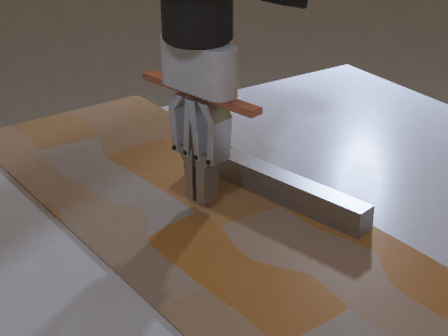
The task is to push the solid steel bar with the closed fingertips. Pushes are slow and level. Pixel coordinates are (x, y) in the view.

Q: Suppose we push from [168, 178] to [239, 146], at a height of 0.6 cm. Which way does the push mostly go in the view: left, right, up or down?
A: right

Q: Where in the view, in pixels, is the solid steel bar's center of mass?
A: [276, 184]

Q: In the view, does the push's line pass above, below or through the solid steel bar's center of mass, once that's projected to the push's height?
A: Above it

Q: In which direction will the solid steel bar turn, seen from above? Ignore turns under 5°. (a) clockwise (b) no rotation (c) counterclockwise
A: a
